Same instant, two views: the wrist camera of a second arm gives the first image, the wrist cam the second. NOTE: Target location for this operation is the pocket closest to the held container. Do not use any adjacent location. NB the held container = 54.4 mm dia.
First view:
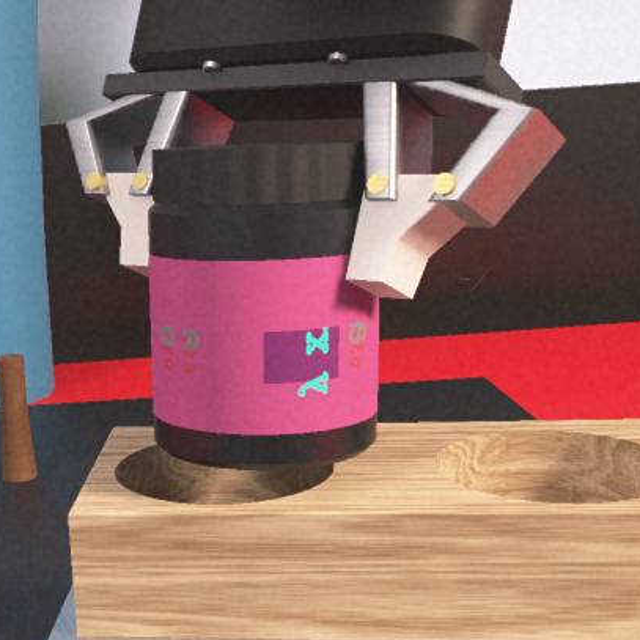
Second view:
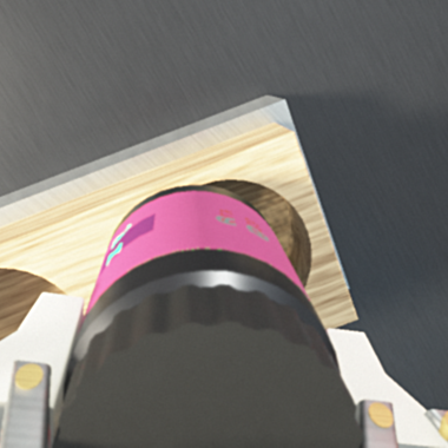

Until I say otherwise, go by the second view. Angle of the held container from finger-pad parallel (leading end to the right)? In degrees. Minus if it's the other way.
-0.9
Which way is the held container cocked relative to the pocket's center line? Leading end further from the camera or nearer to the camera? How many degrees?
nearer, 3.0°
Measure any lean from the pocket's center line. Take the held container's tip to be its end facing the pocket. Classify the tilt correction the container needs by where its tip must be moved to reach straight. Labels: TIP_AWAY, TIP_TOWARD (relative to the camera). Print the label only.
TIP_AWAY
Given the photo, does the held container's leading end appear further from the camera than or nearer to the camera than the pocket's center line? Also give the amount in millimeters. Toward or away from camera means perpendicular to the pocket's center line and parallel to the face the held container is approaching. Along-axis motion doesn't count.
nearer, 4.4 mm
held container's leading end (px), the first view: (264, 442)
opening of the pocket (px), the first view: (223, 466)
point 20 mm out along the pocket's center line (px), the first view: (220, 391)
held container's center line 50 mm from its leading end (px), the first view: (262, 239)
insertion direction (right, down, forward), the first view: [0.07, 0.95, 0.29]
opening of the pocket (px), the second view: (229, 260)
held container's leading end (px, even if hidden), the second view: (193, 265)
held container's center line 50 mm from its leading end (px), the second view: (202, 372)
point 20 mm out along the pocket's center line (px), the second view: (237, 287)
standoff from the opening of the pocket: 8.4 mm
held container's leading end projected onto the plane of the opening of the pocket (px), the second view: (192, 255)
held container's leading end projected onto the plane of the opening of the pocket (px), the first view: (265, 474)
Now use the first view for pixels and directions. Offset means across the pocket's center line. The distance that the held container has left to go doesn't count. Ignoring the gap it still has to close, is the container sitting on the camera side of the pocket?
Yes
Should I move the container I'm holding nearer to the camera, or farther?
I should move it farther.
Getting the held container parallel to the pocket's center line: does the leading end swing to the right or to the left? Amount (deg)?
right, 1.0°
